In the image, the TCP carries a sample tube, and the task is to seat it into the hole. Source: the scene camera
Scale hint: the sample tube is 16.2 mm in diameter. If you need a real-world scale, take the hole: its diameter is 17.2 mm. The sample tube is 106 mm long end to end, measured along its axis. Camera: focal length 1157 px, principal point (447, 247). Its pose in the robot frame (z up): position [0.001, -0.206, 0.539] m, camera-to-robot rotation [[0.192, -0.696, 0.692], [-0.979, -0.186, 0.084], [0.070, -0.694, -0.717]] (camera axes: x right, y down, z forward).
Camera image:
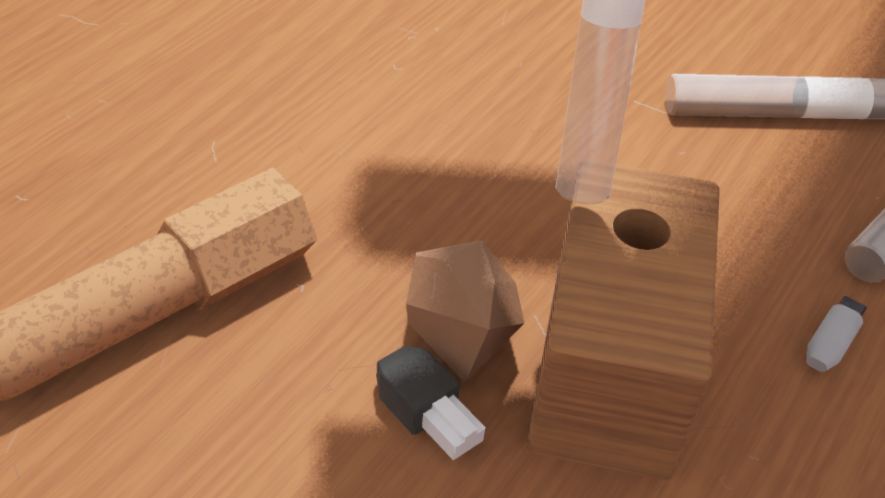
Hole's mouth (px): (641, 228)
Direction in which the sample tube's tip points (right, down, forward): [-0.09, 0.86, 0.50]
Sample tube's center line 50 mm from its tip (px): (609, 28)
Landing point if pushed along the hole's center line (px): (577, 217)
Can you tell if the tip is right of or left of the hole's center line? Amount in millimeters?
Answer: Left, 19.2 mm
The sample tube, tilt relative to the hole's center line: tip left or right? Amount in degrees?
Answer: Right, 3°
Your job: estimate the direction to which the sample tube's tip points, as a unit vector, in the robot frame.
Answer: [-0.27, -0.03, -0.96]
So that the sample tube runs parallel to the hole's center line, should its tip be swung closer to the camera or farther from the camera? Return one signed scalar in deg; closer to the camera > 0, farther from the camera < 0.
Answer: -16
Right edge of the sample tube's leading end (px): (607, 197)
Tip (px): (582, 192)
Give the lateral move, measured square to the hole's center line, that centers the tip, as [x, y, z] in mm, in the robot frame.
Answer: [0.1, -19.3, 0.0]
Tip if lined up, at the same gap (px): (648, 204)
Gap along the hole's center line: 10.0 mm
